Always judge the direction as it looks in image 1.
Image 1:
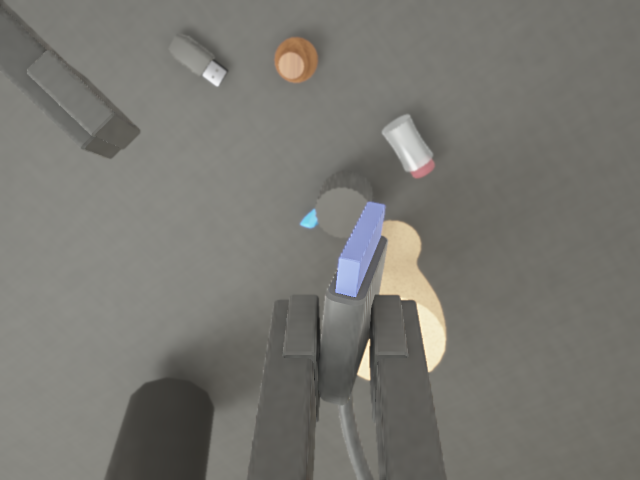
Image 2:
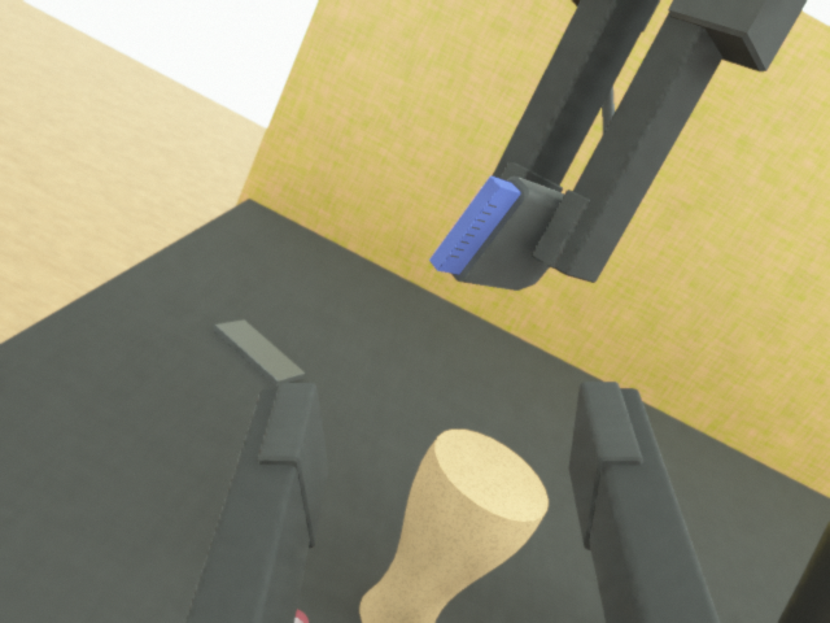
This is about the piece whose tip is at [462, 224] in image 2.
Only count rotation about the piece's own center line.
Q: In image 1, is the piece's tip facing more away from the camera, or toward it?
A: toward
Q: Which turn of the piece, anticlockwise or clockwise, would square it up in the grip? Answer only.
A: anticlockwise
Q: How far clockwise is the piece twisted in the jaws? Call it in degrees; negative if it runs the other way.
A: 15
